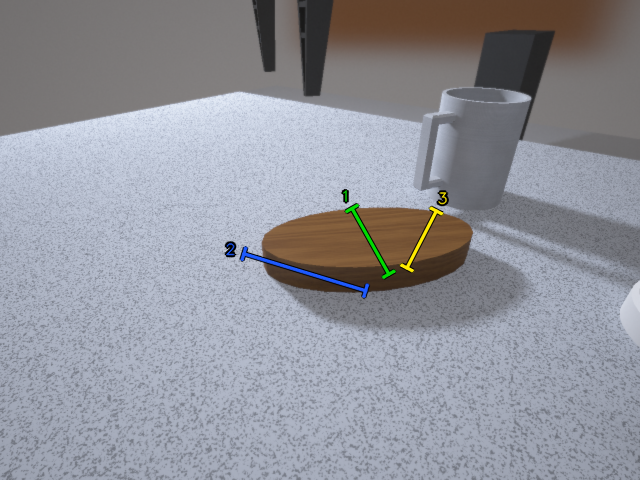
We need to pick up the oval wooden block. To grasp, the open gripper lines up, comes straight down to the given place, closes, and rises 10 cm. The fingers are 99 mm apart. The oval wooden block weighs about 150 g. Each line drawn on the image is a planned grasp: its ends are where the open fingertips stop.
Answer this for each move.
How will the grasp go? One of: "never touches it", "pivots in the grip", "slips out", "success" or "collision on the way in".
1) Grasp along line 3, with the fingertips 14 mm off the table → collision on the way in
